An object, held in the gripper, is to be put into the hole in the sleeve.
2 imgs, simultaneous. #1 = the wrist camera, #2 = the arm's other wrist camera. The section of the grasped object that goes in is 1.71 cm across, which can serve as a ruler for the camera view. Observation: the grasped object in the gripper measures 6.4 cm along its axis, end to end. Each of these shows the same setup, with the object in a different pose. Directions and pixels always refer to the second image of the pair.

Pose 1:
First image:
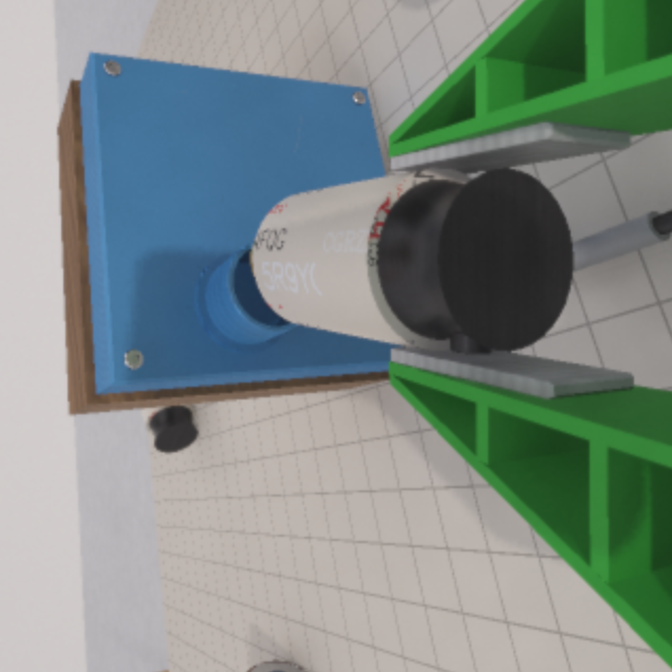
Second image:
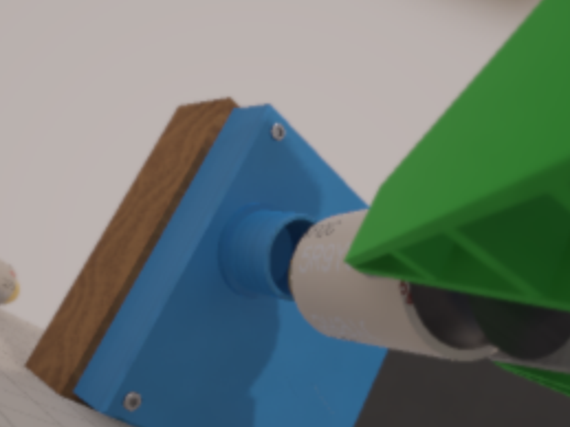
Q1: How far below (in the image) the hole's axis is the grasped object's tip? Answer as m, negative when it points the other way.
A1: +0.0038

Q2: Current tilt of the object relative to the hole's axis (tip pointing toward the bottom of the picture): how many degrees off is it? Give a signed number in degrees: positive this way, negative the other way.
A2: +6

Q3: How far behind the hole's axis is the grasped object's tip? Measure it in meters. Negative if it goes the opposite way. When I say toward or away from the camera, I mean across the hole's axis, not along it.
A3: +0.0043

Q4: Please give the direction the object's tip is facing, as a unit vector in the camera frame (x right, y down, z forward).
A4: [-0.39, 0.02, 0.92]

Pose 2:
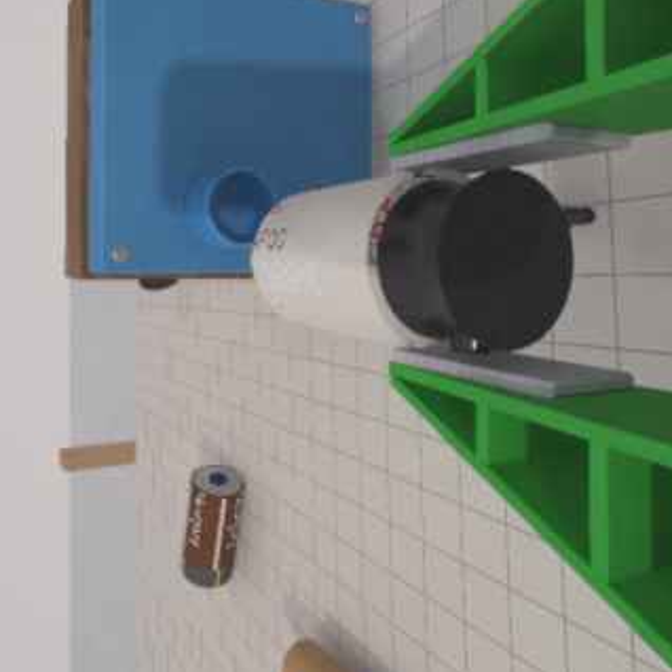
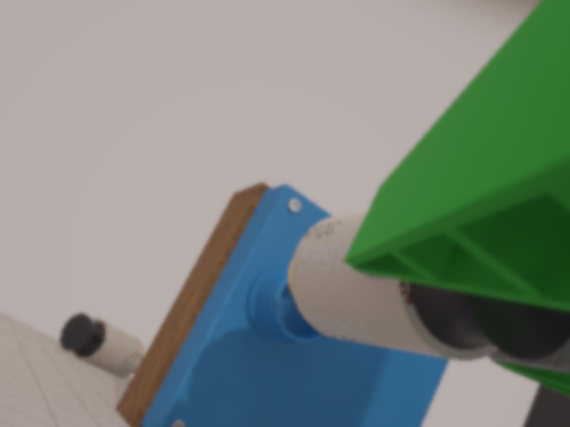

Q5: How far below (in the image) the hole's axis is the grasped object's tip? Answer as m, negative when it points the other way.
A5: -0.0079

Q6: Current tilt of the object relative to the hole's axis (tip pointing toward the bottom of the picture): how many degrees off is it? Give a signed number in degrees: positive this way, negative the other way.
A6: 0

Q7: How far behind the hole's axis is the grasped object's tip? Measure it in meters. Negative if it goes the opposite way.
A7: -0.0115

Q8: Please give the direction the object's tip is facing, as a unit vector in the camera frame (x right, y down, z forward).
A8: [-0.39, 0.02, 0.92]

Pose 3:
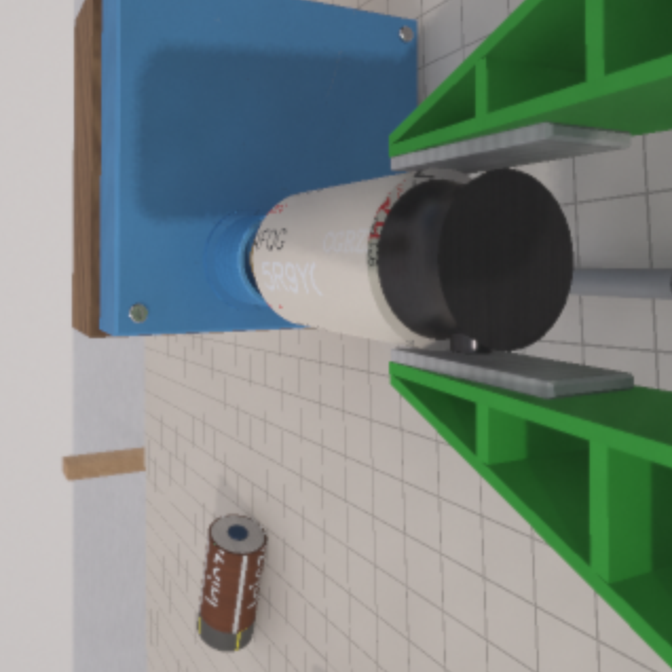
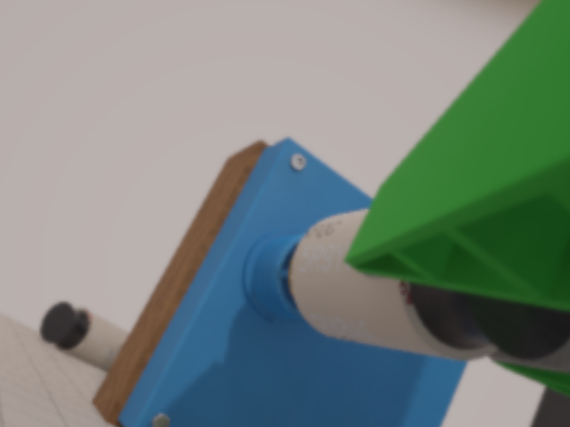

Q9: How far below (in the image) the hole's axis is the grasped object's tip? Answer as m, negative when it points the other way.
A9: +0.0001

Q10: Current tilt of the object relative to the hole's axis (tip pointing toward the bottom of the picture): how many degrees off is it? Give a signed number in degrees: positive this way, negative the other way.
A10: 0

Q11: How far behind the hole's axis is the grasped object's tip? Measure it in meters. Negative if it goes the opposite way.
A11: +0.0003

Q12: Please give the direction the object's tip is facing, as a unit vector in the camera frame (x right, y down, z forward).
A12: [-0.39, 0.02, 0.92]

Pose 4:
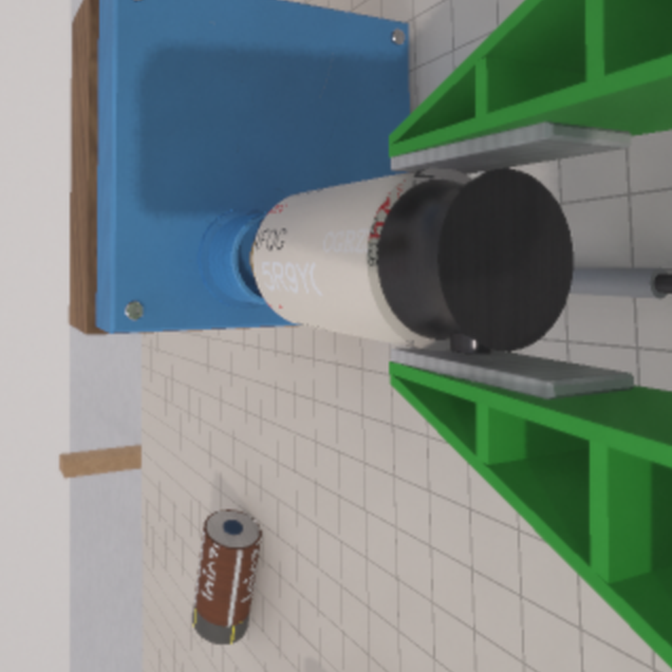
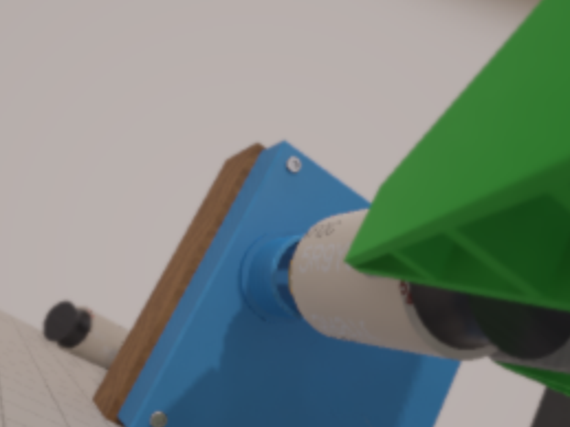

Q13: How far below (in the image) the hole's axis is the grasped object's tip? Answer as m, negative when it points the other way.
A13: 0.0000

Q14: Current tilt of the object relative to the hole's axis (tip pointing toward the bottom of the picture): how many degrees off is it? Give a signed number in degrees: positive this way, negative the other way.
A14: 0

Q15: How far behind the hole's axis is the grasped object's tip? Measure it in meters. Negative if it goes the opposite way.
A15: 0.0000

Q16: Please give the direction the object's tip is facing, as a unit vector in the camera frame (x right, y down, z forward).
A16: [-0.39, 0.02, 0.92]

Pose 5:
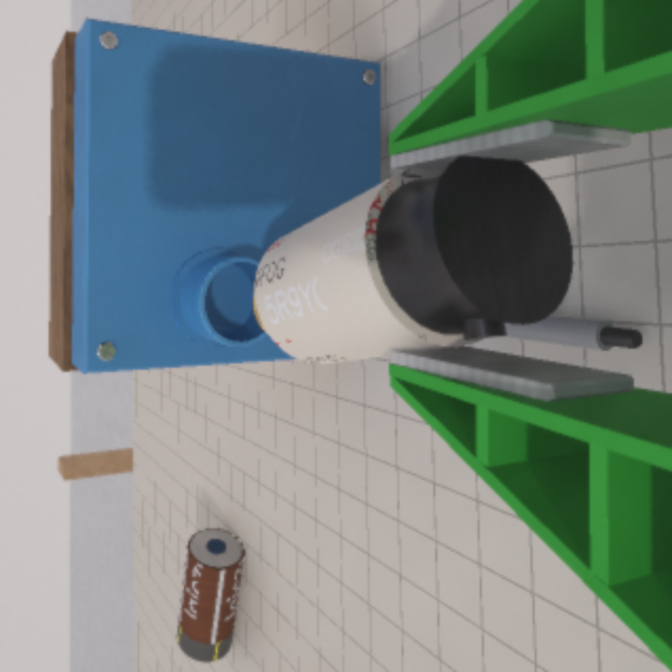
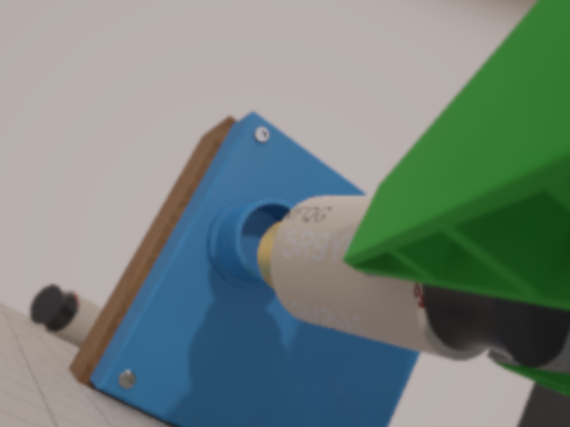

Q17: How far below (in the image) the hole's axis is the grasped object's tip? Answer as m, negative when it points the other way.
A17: +0.0042

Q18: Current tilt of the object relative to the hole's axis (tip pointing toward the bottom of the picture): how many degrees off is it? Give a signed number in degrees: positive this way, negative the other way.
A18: -7

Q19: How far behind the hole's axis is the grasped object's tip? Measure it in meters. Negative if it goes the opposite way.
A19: -0.0034

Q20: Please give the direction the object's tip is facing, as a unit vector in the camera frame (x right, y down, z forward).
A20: [-0.56, -0.09, 0.83]
